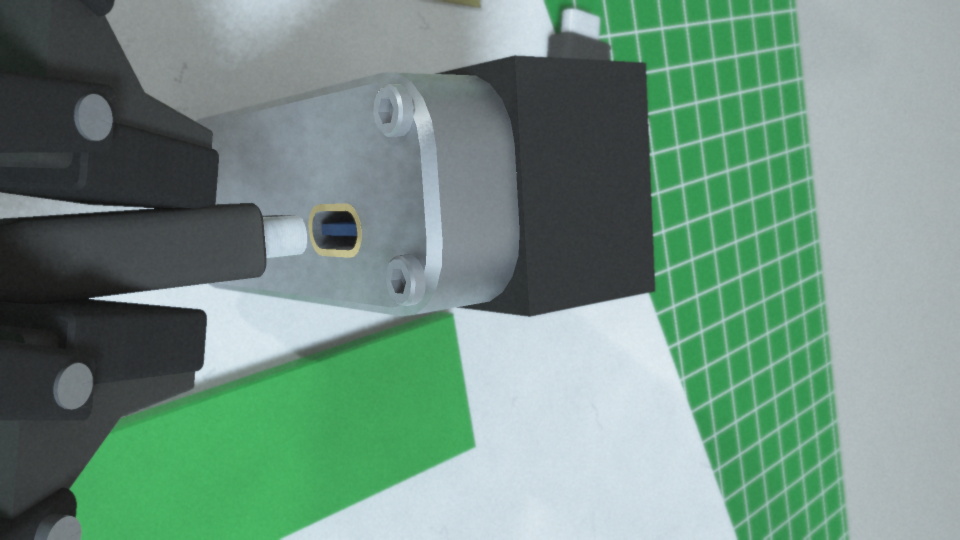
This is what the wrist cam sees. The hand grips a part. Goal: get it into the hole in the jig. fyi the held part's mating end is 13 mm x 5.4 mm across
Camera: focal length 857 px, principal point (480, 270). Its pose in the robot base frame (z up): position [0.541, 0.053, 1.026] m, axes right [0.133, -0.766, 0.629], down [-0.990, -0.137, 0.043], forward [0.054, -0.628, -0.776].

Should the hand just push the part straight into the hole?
Yes. It's lined up and straight, so slide it straight in.
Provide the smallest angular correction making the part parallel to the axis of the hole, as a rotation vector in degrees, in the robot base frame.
[0, 0, 0]
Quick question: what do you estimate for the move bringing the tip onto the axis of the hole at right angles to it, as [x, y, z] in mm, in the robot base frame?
[-0.1, 0.0, 0.0]
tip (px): (286, 234)
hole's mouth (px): (334, 230)
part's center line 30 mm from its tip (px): (55, 256)
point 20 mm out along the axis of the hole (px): (199, 243)
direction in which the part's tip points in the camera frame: [0.78, -0.11, 0.62]
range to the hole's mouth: 12.7 cm
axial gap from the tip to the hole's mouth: 7.5 mm
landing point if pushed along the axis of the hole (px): (334, 229)
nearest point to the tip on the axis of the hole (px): (286, 234)
